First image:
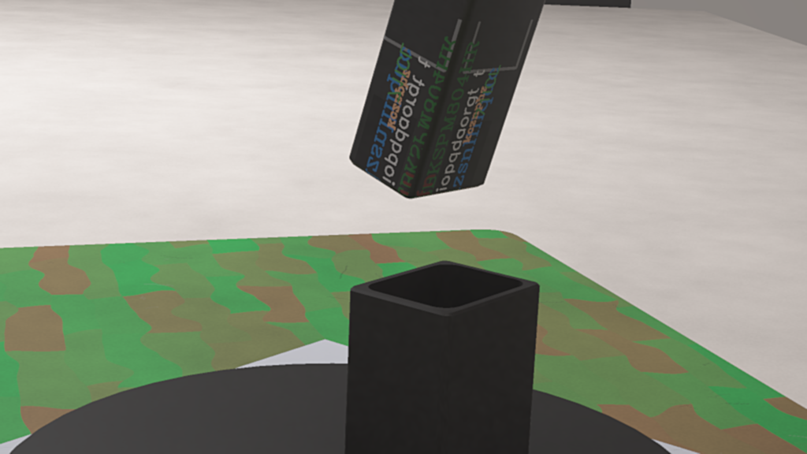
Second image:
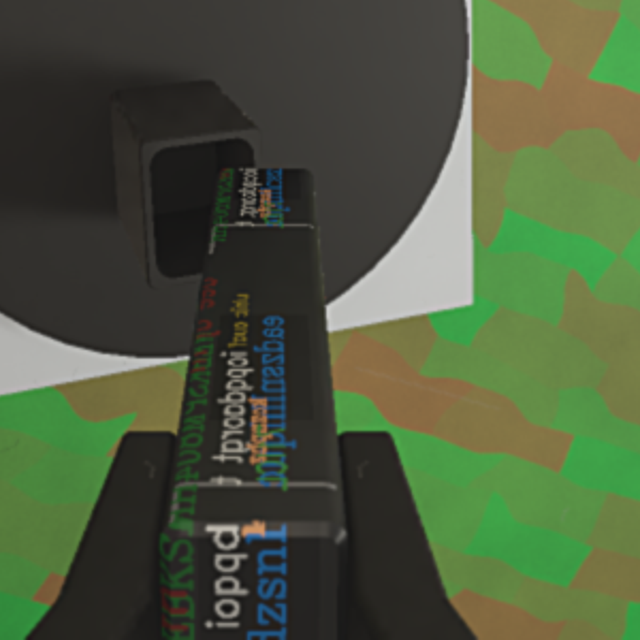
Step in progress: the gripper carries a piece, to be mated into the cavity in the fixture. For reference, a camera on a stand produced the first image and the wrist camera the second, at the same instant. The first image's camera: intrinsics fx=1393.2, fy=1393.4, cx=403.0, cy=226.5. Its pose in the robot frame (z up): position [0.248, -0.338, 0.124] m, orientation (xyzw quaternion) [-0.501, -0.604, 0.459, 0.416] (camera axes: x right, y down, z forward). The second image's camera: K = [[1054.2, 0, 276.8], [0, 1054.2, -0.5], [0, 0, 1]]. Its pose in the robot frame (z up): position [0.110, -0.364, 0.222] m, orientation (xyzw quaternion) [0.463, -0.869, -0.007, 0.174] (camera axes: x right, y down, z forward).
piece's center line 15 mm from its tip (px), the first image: (443, 86)
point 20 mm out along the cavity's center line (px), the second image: (237, 258)
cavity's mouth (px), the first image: (446, 284)
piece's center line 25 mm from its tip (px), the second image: (263, 311)
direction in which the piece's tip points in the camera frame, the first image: [-0.27, 0.88, 0.40]
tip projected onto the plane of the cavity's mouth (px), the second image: (234, 188)
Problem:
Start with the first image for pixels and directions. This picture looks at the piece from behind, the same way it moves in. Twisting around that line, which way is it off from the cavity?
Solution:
Clockwise.
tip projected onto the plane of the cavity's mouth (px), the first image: (411, 281)
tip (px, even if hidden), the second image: (265, 228)
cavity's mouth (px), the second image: (205, 208)
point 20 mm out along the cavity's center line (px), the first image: (453, 160)
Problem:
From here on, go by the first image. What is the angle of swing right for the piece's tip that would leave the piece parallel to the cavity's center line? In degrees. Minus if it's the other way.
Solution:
14
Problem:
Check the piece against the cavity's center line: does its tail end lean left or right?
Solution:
right
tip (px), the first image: (416, 174)
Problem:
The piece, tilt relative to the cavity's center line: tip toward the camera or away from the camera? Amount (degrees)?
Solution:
10 deg away
